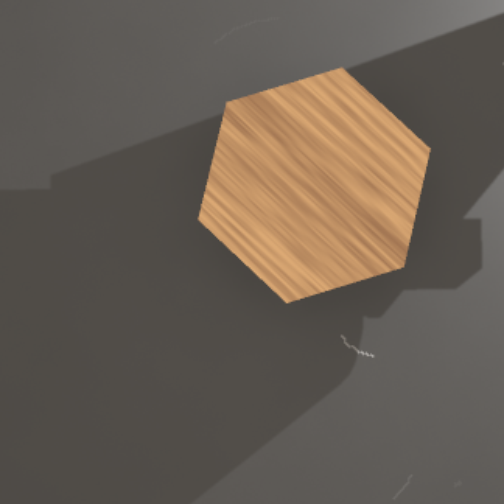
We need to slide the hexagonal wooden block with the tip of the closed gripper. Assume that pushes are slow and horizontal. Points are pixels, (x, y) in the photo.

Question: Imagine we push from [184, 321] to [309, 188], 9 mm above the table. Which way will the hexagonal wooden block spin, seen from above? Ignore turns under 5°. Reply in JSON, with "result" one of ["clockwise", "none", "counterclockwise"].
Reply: {"result": "none"}
